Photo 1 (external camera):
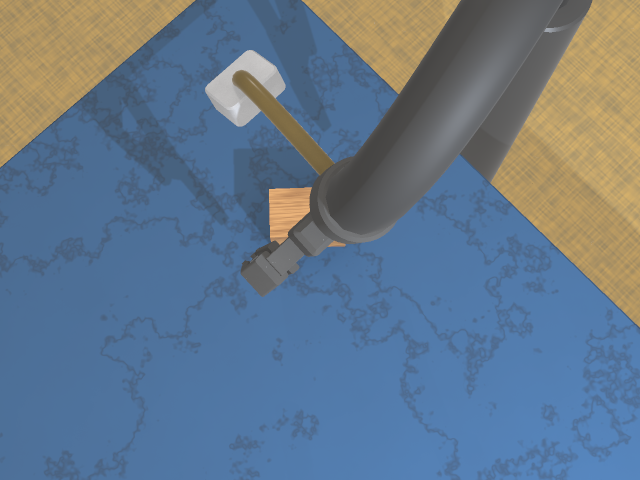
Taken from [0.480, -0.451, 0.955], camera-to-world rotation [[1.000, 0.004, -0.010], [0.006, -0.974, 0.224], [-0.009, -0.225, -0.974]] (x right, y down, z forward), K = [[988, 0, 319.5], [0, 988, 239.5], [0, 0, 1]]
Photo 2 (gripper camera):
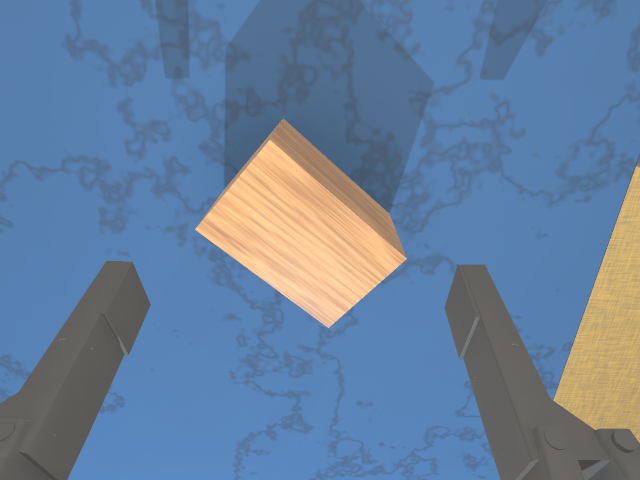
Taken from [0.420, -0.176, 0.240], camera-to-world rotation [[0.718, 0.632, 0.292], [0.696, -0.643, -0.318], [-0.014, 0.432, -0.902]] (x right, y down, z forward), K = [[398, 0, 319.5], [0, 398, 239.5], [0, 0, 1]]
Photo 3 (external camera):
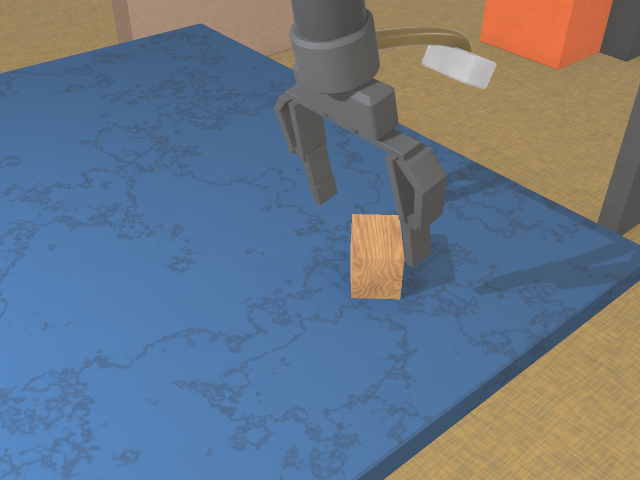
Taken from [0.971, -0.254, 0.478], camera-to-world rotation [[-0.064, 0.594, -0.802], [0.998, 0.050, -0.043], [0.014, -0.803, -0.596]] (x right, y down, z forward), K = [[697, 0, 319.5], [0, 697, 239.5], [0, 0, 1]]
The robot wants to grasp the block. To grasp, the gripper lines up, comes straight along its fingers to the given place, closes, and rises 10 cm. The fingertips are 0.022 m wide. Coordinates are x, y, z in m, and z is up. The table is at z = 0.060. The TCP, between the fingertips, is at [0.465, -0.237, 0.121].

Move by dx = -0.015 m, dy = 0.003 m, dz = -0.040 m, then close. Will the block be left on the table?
No.
